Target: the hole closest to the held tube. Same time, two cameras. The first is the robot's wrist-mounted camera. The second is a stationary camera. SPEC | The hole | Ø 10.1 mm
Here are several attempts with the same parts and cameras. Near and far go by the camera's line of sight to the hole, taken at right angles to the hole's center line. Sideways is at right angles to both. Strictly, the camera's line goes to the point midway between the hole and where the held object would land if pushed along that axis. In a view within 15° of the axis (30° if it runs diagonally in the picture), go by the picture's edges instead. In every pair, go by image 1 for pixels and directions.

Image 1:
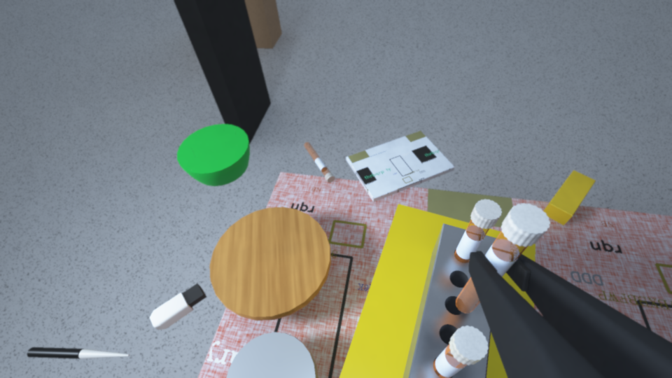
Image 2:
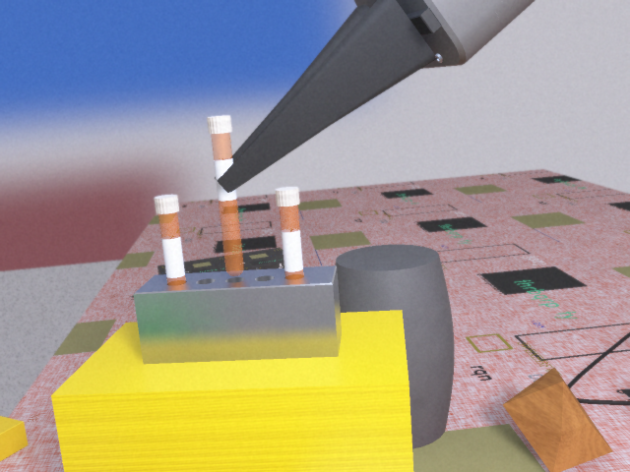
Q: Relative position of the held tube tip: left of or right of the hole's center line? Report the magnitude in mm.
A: Right, 4 mm
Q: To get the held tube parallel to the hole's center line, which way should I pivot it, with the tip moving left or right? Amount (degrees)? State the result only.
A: 0.0°
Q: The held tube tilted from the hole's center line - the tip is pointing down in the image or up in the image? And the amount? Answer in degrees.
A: 0.0°
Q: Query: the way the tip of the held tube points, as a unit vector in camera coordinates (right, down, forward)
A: [0.06, 0.62, 0.78]

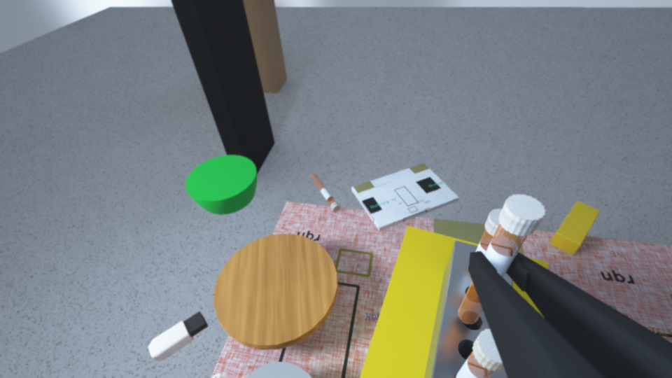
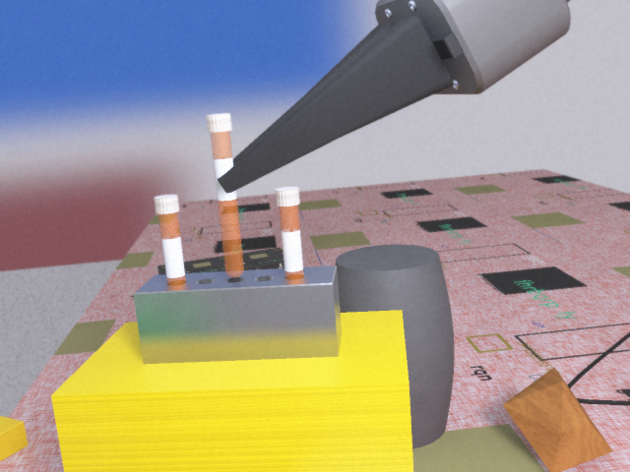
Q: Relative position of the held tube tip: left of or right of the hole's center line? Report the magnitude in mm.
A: Left, 3 mm
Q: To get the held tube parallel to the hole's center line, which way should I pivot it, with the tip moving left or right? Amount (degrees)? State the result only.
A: 0.0°
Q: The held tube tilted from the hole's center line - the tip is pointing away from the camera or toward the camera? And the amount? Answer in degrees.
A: 0.0°
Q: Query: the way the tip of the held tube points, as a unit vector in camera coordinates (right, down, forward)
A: [0.05, 0.71, 0.70]
